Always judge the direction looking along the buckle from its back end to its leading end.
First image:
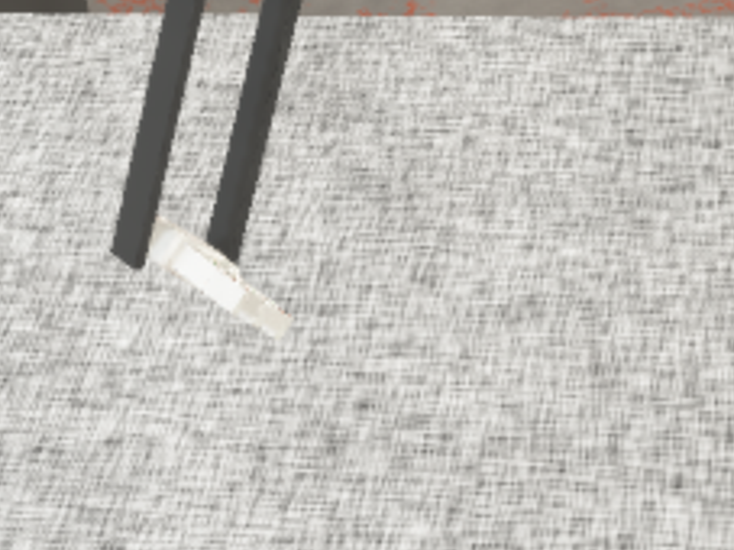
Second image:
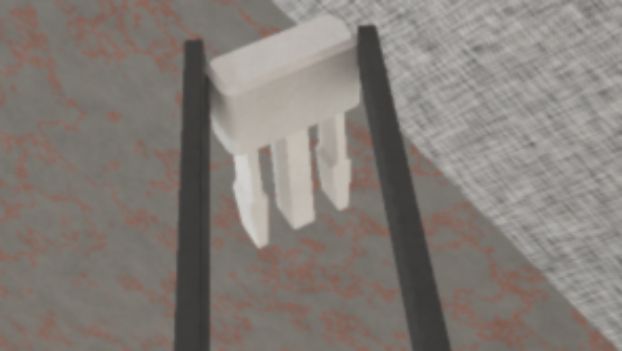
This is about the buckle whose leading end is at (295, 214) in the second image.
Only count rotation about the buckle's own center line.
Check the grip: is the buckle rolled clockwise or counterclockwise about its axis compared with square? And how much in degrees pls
counterclockwise, 25°

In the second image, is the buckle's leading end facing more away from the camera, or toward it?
away

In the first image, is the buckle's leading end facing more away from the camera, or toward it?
toward
